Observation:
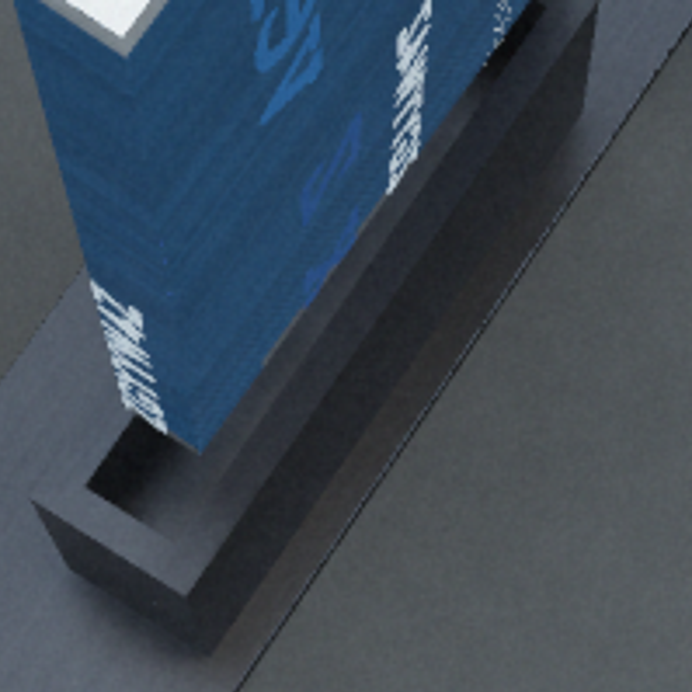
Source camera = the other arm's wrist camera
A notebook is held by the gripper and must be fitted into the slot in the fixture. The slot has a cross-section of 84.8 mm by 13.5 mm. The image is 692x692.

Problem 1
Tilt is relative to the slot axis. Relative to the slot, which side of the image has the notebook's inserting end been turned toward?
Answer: Left

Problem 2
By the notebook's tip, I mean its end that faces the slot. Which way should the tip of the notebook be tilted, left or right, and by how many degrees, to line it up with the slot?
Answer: Right, 3 degrees

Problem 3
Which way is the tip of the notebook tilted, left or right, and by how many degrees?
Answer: Left, 3 degrees

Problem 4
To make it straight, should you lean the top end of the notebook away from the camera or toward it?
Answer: away

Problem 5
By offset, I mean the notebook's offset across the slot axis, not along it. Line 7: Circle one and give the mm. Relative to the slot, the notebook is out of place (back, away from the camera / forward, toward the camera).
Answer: Back, away from the camera, 6.7 mm

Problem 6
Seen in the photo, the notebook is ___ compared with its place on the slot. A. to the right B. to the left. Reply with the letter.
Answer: A

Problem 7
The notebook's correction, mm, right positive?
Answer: -5.1 mm

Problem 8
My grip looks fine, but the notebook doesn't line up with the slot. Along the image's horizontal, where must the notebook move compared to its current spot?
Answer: To the left of it.
